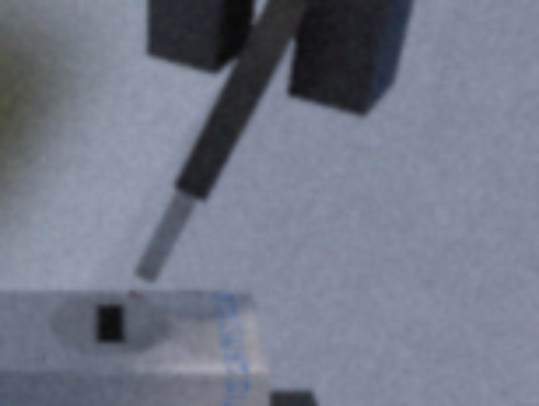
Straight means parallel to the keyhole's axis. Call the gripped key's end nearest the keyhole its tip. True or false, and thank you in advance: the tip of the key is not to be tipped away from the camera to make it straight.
True
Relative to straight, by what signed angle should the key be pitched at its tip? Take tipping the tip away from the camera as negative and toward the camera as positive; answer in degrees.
+19°
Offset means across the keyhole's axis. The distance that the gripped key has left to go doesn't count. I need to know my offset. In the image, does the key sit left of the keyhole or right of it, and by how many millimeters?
Right of it, 4.2 mm
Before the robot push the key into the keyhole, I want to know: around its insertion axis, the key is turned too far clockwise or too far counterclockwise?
Too far clockwise
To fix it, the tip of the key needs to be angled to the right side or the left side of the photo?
It needs to be angled to the right side.
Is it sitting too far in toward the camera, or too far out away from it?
Too far out away from it
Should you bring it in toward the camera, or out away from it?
In toward the camera
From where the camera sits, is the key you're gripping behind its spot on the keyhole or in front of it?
Behind
